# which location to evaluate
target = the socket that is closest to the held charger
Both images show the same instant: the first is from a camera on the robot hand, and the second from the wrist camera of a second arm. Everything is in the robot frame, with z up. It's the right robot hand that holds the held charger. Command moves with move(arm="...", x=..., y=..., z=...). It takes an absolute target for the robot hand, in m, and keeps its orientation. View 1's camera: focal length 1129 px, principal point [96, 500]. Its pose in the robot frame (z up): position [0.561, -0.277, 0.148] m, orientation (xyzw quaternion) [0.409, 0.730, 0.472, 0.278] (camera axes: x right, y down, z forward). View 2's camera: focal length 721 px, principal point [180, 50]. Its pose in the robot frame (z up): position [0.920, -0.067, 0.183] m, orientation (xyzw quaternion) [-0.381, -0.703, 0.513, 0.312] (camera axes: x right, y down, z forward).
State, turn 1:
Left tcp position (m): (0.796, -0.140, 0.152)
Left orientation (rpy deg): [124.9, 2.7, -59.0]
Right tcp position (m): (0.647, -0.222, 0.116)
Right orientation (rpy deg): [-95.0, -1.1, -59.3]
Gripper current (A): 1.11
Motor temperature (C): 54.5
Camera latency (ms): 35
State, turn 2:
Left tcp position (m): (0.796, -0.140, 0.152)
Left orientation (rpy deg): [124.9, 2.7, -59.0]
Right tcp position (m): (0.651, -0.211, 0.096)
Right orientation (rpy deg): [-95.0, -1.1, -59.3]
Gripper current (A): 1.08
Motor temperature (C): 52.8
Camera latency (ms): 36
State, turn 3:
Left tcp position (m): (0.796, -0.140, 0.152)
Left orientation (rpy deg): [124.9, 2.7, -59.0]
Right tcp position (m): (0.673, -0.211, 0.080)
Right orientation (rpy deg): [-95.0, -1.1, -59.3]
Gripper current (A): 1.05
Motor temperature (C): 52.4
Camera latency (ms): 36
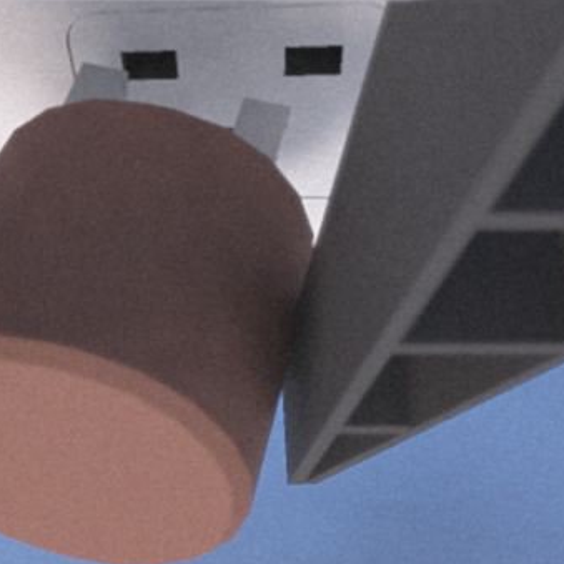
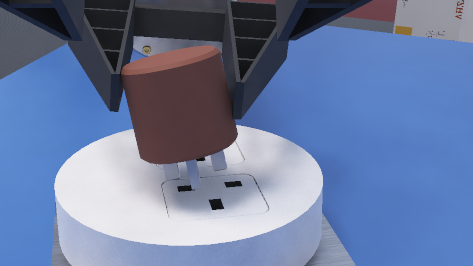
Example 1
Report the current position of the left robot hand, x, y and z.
(0.796, -0.140, 0.152)

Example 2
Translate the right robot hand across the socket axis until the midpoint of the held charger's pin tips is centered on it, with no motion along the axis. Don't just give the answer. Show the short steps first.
Now at (0.673, -0.211, 0.080)
Move by (-0.003, 0.006, 0.001)
x: 0.673 - 0.003 = 0.670
y: -0.211 + 0.006 = -0.205
z: 0.080 + 0.001 = 0.081
Final answer: move(arm="right", x=0.670, y=-0.205, z=0.081)
